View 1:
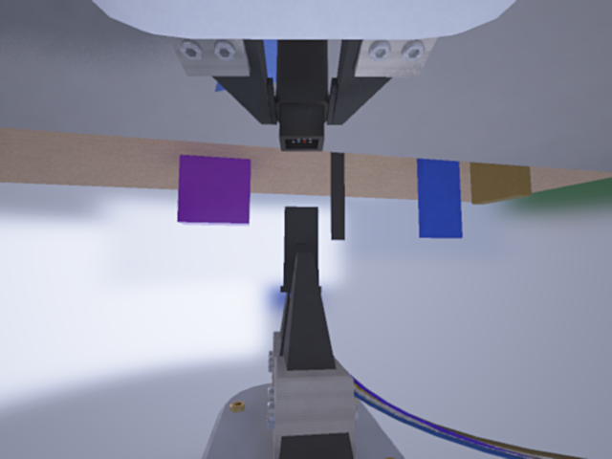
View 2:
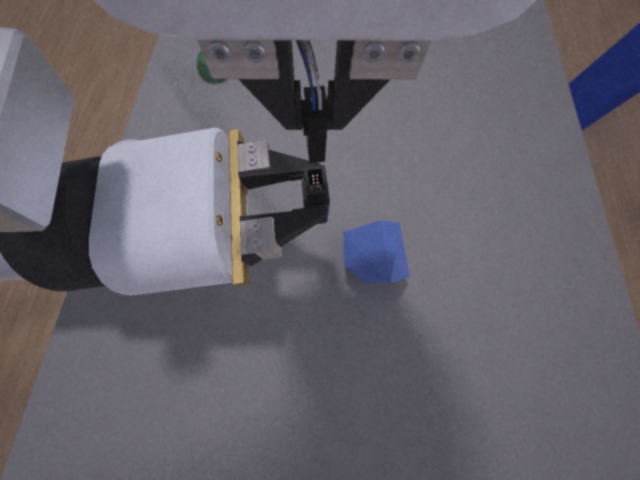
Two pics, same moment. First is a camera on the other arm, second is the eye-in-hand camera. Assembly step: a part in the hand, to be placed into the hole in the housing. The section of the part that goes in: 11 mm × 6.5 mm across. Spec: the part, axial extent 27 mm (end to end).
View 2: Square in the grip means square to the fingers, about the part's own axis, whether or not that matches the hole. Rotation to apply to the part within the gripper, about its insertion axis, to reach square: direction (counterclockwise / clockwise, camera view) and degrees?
clockwise, 6°
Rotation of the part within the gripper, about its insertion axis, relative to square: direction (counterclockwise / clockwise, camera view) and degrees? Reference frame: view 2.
counterclockwise, 6°
